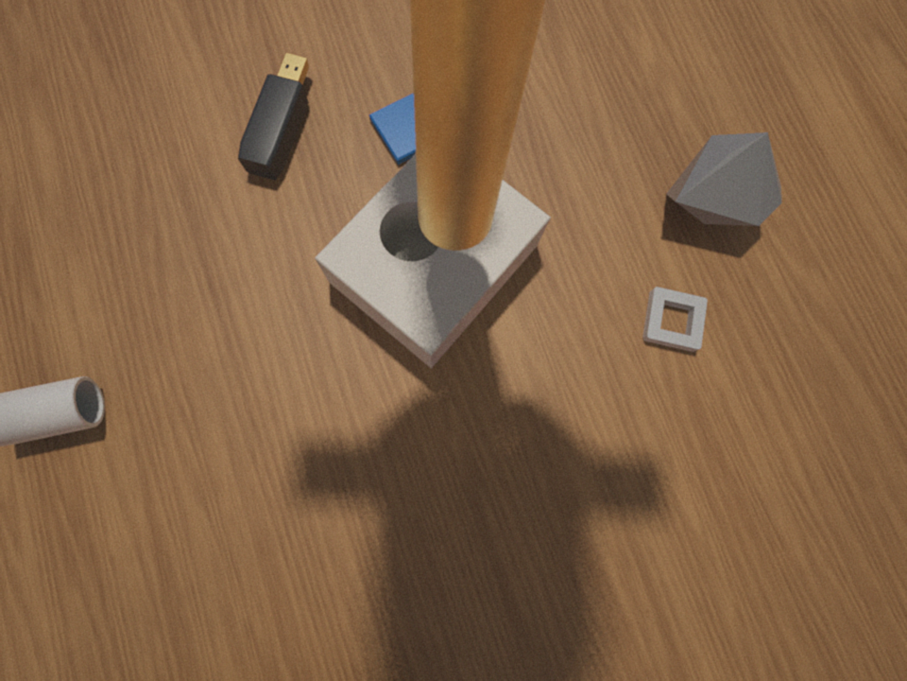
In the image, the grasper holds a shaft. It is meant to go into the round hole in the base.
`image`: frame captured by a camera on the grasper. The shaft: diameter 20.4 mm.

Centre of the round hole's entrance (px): (411, 231)
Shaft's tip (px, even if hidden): (455, 219)
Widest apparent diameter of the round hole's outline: 64 px
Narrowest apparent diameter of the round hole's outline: 59 px
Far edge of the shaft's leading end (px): (454, 193)
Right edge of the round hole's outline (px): (443, 231)
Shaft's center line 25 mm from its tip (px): (460, 167)
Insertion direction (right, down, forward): [-0.04, 0.21, 0.98]
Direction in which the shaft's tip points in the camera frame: [-0.04, 0.27, 0.96]
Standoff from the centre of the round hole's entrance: 26 mm
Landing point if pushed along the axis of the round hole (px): (452, 254)
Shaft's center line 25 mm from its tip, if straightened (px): (459, 173)
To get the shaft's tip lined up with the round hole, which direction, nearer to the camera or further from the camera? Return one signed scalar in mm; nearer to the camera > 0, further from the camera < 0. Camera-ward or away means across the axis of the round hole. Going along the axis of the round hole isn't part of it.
-8
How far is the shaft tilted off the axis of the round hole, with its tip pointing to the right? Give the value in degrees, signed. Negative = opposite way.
-1
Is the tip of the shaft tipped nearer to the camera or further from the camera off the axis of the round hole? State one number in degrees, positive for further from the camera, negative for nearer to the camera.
-3
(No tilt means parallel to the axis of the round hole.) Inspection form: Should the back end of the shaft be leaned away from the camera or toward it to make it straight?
The back end should be leaned 3° toward the camera.
